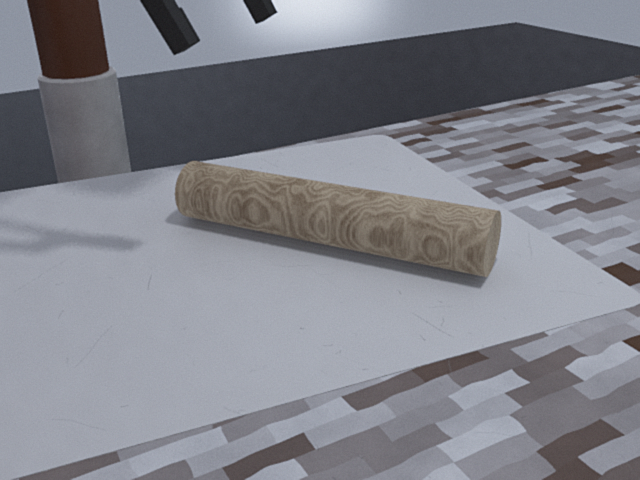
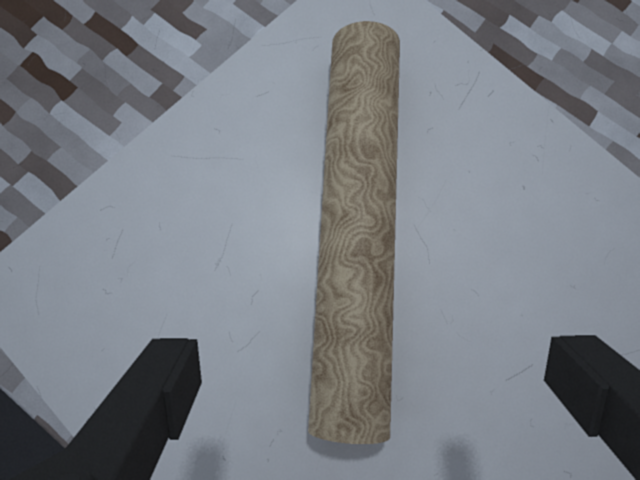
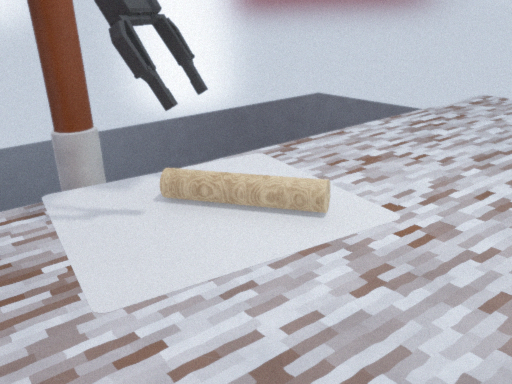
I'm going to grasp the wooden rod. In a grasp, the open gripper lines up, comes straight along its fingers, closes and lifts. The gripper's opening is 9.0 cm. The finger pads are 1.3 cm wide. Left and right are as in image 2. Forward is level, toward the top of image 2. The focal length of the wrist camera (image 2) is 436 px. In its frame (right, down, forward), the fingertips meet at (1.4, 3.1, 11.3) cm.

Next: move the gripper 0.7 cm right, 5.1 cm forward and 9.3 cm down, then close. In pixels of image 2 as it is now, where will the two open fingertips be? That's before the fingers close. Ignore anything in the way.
(272, 242) and (454, 241)

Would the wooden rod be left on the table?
Yes.

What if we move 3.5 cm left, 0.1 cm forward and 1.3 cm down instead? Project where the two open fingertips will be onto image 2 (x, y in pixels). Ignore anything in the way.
(91, 352) and (402, 350)

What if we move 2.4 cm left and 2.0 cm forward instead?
(117, 283) and (450, 280)
